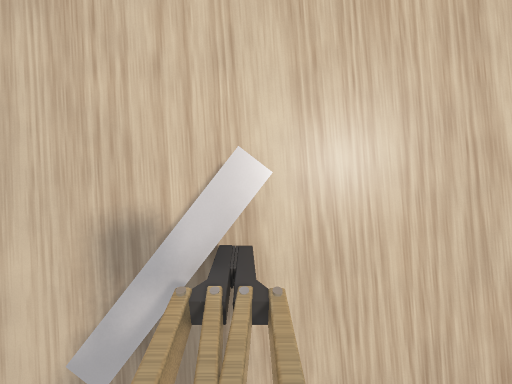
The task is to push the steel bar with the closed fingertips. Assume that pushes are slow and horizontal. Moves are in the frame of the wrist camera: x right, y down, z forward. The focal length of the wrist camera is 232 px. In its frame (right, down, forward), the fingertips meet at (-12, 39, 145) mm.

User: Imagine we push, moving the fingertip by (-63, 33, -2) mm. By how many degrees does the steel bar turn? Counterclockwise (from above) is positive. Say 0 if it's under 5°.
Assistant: -10

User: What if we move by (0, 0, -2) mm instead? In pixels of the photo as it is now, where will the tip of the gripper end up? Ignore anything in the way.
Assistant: (236, 256)
